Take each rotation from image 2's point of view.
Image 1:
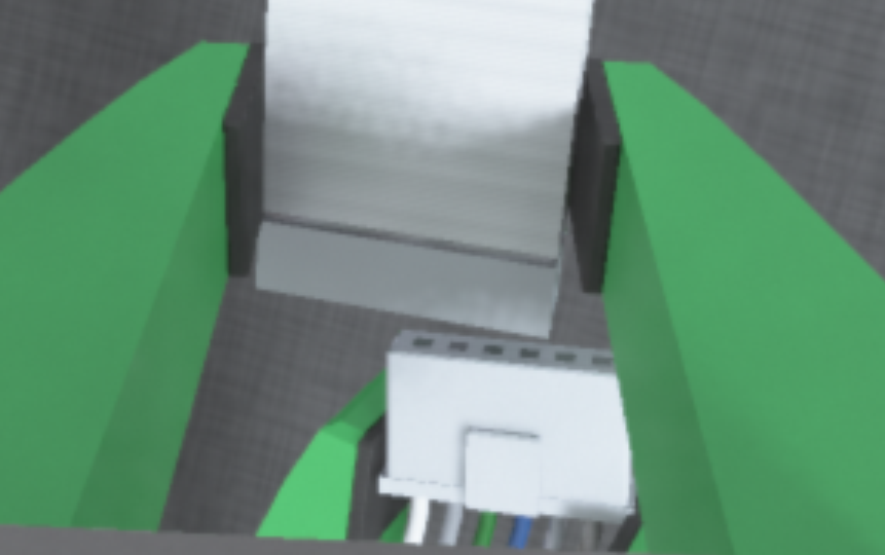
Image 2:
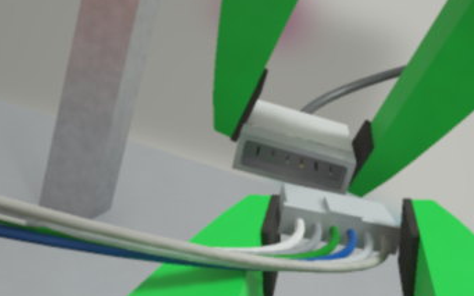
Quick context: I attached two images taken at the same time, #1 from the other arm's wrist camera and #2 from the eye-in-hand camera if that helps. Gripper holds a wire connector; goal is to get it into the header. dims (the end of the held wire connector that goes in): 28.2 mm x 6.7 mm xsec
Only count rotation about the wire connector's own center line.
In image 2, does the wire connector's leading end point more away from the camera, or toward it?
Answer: Away
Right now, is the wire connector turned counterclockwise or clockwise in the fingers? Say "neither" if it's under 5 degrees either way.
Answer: Clockwise
